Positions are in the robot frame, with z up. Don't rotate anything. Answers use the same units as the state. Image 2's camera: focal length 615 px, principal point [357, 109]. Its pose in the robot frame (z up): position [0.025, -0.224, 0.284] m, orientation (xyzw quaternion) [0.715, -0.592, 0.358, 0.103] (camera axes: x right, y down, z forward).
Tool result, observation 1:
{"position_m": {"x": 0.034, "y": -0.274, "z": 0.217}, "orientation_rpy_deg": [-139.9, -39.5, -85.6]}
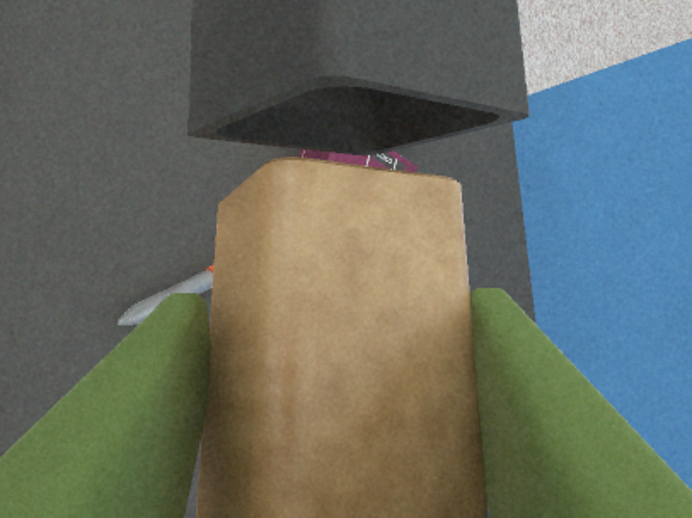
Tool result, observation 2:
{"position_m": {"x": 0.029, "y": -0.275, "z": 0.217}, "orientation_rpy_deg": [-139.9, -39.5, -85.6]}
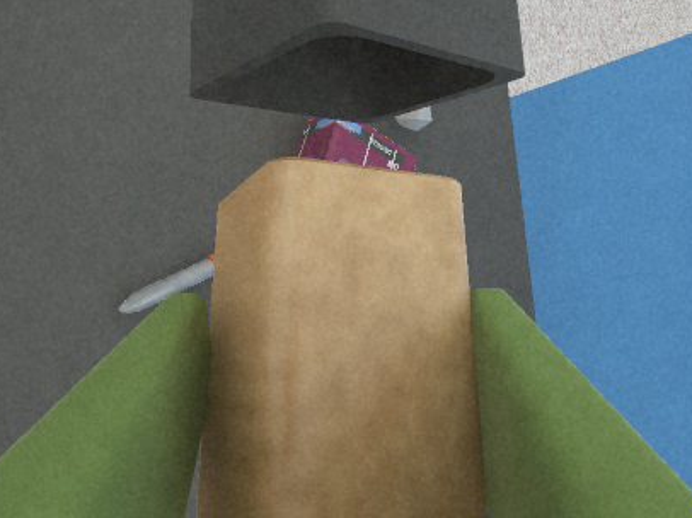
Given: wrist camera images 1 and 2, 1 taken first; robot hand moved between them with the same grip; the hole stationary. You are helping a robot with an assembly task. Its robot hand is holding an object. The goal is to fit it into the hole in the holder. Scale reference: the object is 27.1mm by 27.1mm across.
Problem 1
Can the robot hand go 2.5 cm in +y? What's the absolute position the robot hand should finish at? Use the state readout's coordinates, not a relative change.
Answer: {"x": 0.029, "y": -0.250, "z": 0.217}
